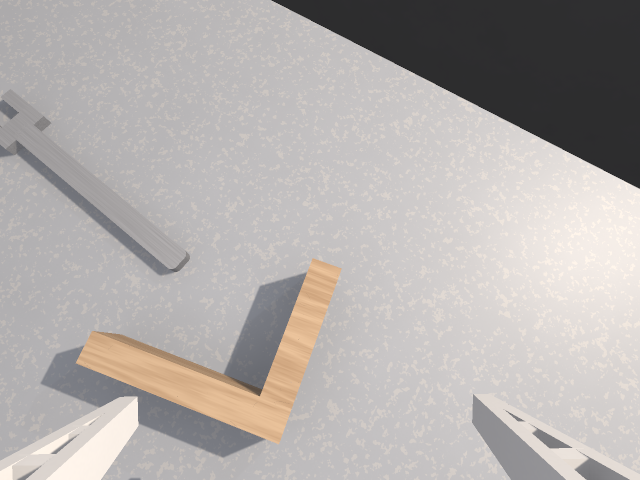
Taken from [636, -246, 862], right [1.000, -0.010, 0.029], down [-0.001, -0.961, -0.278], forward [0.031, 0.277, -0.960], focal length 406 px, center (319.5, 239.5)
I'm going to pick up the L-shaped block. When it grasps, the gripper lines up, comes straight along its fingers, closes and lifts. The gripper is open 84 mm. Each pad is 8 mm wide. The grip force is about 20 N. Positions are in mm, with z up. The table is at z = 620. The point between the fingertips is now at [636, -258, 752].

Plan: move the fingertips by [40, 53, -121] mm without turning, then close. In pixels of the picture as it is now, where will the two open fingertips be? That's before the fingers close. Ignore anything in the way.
[304, 283] and [448, 283]

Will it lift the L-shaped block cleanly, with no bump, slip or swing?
No.
